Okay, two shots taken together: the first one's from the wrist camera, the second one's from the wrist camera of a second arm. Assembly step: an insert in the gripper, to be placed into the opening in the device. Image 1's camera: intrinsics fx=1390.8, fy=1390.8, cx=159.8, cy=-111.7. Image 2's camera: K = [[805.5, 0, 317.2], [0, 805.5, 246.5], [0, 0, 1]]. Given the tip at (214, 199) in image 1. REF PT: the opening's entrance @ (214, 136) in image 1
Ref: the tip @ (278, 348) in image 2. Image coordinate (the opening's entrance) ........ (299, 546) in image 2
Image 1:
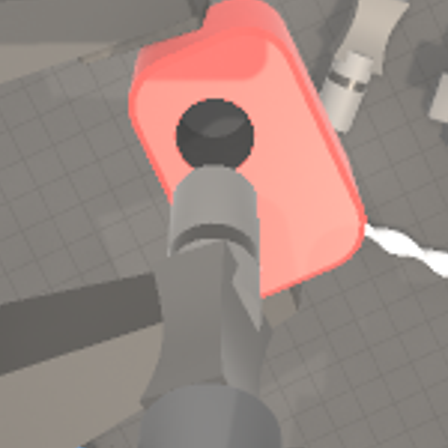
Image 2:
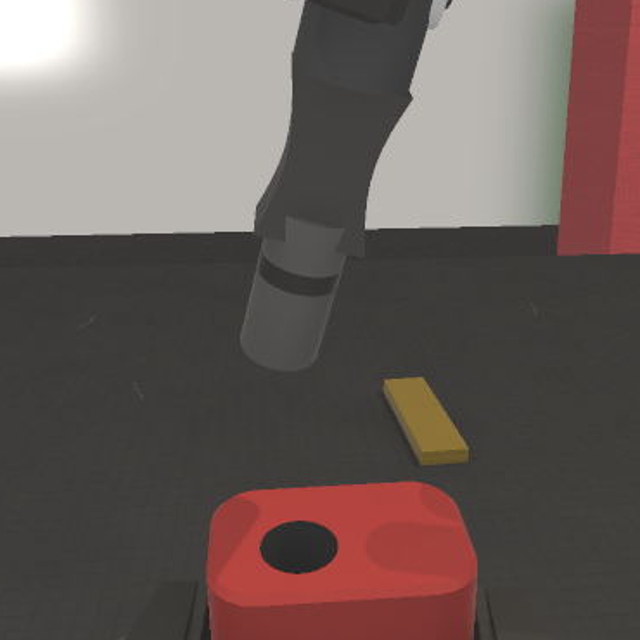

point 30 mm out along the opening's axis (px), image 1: (216, 217)
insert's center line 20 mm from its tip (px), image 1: (212, 320)
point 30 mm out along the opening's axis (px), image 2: (293, 348)
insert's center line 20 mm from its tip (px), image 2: (315, 206)
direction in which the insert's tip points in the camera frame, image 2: [-0.24, 0.87, 0.42]
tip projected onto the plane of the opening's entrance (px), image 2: (284, 543)
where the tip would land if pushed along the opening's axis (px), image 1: (213, 122)

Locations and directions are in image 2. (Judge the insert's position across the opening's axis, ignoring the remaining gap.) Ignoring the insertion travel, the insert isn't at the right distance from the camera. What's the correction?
Bring it closer to the camera.

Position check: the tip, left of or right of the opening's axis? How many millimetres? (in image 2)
2 mm left

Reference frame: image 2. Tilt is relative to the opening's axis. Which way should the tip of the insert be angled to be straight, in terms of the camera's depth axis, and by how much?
Toward the camera, 7.6°

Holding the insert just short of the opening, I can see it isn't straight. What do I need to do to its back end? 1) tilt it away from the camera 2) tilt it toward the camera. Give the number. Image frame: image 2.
1

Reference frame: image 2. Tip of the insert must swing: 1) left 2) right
2

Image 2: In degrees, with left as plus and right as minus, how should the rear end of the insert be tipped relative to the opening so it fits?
+14.3°

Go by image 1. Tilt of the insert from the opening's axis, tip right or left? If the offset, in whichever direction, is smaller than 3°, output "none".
none
